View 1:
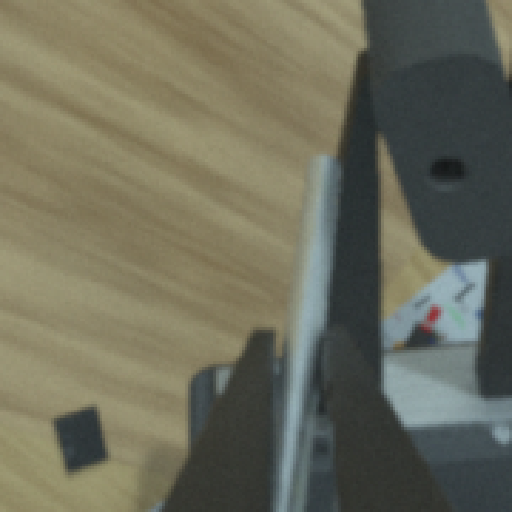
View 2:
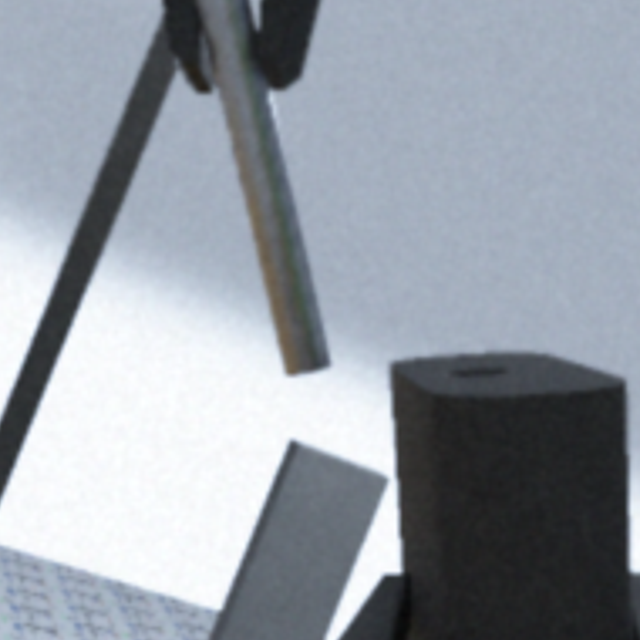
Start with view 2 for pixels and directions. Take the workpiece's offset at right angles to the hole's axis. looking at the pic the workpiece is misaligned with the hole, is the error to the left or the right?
to the left
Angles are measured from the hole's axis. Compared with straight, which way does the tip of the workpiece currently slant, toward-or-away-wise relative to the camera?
Away from the camera
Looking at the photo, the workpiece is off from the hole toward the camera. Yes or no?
No
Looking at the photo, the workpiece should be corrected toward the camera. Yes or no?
Yes
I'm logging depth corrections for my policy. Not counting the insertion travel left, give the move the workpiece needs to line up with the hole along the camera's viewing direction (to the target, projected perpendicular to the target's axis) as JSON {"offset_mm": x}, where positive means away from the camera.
{"offset_mm": -6}
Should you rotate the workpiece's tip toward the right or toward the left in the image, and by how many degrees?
Toward the left, 9°
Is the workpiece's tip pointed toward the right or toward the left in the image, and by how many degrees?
Toward the right, 9°
